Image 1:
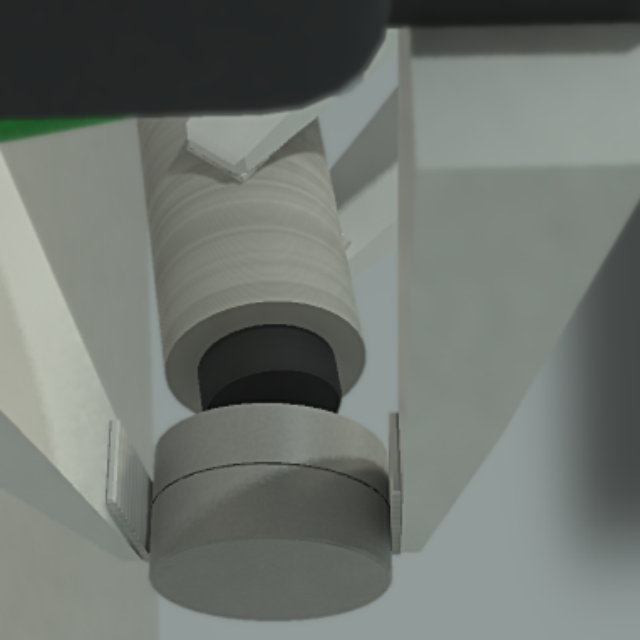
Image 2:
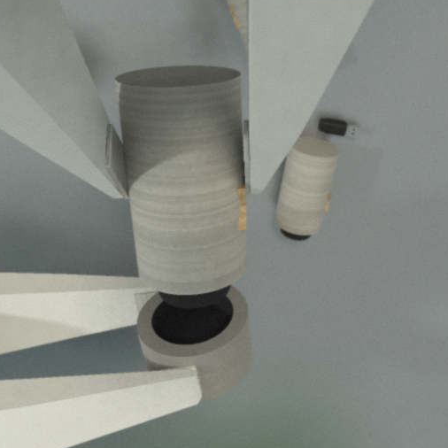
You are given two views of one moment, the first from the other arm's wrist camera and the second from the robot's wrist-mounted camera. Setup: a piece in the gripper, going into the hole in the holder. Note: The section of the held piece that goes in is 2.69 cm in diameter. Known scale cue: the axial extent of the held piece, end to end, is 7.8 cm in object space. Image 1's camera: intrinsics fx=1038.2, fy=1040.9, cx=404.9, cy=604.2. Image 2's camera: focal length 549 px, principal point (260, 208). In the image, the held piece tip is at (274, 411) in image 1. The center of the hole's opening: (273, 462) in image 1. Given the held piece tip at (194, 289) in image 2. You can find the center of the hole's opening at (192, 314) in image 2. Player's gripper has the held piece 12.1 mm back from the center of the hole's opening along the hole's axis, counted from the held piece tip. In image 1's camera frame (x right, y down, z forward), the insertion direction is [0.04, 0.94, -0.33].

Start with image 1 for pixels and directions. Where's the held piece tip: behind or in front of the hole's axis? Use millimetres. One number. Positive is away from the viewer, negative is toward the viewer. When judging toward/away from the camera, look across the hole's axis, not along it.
2.6
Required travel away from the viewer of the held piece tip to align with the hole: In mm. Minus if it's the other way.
-2.6
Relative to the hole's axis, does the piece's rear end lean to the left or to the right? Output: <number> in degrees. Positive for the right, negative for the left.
-8
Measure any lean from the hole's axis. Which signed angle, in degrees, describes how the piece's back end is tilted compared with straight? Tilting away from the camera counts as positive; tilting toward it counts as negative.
+5°
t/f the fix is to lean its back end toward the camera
true
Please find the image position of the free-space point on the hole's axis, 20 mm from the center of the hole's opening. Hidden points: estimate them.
(273, 368)
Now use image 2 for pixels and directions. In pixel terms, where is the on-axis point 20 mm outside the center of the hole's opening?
(184, 273)
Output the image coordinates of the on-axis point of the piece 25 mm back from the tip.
(190, 228)
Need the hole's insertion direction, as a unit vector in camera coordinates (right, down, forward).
[0.08, 0.85, 0.53]
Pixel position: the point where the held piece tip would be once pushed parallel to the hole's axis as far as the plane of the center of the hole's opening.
(199, 313)
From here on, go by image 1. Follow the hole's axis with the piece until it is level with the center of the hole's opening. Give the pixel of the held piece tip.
(273, 468)
